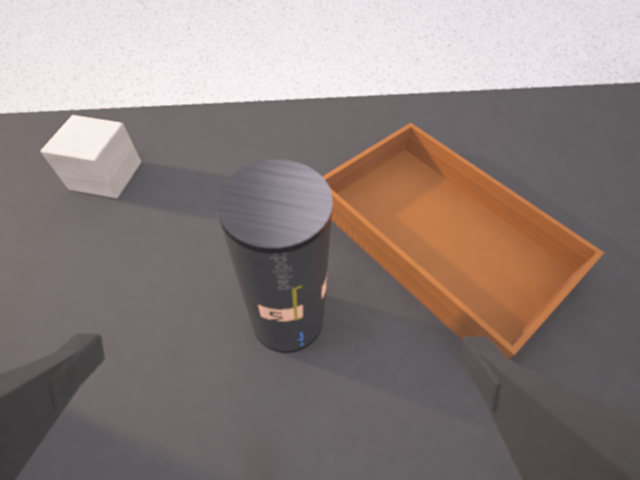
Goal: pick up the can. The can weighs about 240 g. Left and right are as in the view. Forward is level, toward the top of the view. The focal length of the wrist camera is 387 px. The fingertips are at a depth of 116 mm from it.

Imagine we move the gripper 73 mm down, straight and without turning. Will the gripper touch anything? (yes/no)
no

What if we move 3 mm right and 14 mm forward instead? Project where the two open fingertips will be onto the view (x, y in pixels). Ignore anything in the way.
(129, 304) and (462, 307)

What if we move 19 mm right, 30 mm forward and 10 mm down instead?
(195, 276) and (486, 279)

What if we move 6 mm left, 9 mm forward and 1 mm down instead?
(94, 319) and (434, 322)

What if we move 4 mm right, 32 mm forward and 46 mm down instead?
(181, 311) and (422, 313)

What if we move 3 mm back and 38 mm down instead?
(145, 390) and (430, 391)

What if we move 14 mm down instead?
(122, 362) and (447, 363)

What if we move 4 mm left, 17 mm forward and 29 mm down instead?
(140, 329) and (417, 332)
